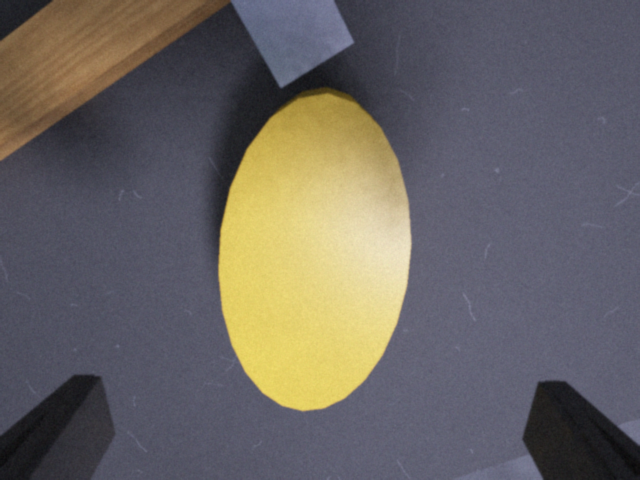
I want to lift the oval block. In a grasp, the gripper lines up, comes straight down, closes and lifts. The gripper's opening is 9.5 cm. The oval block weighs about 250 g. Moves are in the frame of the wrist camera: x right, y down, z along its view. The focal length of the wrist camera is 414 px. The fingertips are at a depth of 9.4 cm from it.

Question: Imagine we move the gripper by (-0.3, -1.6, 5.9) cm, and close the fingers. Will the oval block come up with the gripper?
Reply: No

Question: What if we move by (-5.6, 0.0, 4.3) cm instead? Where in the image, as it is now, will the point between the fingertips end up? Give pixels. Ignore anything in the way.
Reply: (149, 355)

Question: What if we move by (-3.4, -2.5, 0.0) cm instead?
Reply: (169, 296)

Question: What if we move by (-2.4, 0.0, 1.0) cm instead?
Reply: (224, 392)

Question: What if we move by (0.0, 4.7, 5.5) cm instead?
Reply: (319, 476)

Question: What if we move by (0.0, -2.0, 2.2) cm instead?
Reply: (319, 303)
